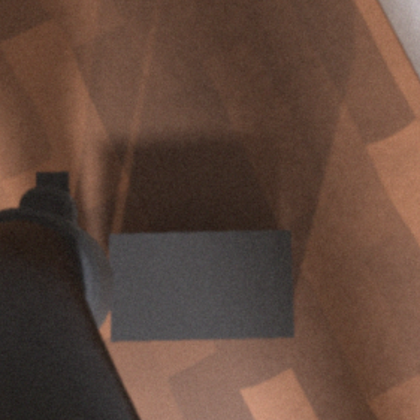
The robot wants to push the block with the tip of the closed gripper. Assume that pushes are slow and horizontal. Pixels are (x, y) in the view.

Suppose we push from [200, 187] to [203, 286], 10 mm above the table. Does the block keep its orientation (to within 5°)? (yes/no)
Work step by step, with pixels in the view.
In the view, it goes mostly down.
The center of mass is at [201, 286].
The push's line passes through the center of mass.
Pushing down, through the center of mass, slides it with almost no turn.
Answer: yes
